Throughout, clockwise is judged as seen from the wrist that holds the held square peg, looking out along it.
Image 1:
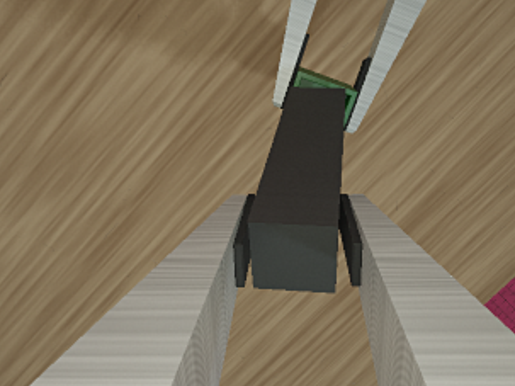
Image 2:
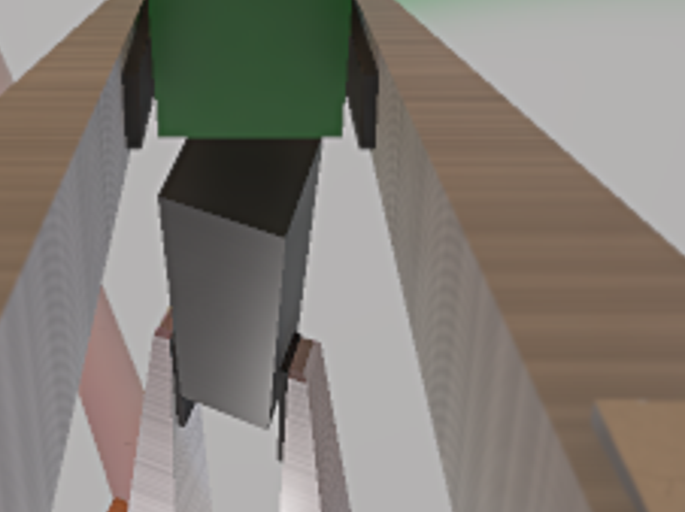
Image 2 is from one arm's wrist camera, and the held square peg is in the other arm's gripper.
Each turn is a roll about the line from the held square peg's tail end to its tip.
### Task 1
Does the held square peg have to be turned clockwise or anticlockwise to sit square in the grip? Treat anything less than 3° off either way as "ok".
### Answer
ok
